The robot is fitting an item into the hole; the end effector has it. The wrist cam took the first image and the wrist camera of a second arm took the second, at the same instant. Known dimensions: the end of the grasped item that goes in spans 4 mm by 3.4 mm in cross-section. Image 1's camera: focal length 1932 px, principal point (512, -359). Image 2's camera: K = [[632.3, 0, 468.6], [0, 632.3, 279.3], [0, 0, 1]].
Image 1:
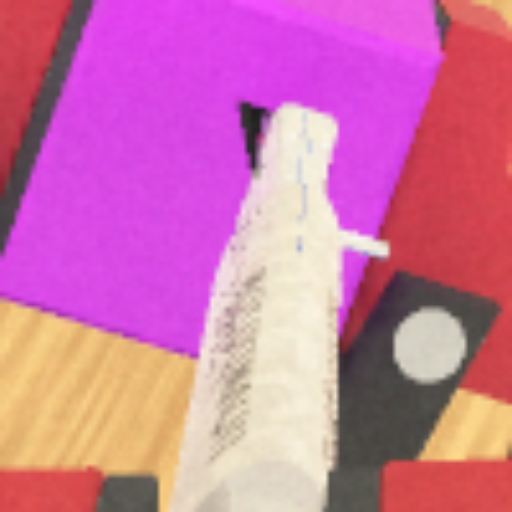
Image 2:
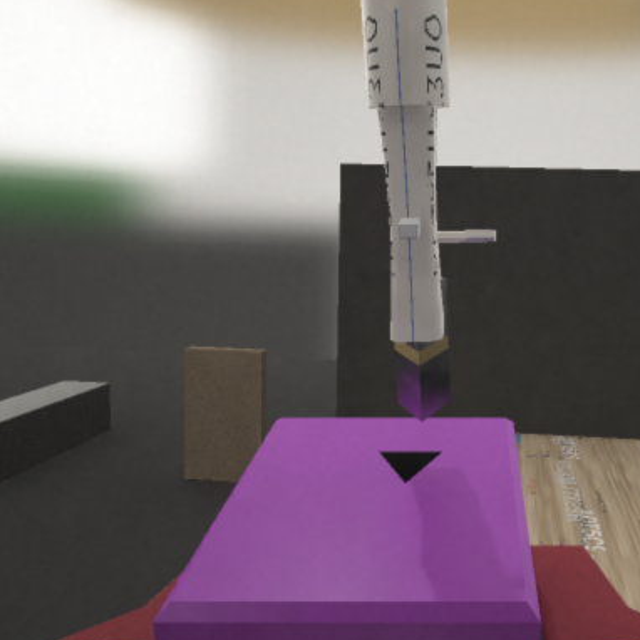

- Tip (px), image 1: (290, 143)
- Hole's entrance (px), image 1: (268, 134)
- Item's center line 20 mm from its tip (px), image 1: (276, 273)
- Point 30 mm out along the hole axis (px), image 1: (246, 369)
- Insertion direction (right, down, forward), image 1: [-0.09, -0.08, 0.99]
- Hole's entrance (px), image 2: (409, 461)
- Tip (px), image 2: (423, 408)
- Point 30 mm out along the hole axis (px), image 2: (396, 21)
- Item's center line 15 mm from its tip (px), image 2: (413, 204)
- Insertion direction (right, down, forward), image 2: [0.00, 0.96, 0.26]
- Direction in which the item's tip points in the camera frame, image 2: [0.03, 0.97, 0.23]
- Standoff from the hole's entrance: 4 mm
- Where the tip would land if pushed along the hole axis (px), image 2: (424, 453)
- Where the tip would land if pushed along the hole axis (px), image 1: (292, 122)

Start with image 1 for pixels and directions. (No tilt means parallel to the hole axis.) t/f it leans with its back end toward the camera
true

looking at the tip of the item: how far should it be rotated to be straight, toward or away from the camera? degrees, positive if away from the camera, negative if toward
-2°

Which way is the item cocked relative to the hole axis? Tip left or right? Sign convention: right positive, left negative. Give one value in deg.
+1

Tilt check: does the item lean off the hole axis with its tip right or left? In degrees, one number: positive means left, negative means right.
-1

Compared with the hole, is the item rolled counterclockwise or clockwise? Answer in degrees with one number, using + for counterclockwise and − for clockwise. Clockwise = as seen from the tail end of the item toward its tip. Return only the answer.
+1

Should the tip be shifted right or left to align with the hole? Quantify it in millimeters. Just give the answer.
1 mm left

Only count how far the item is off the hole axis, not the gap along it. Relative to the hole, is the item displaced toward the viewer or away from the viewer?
Toward the viewer

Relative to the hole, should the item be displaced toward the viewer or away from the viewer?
Away from the viewer

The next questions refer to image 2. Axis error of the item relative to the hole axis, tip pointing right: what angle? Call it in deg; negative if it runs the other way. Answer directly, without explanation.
+1
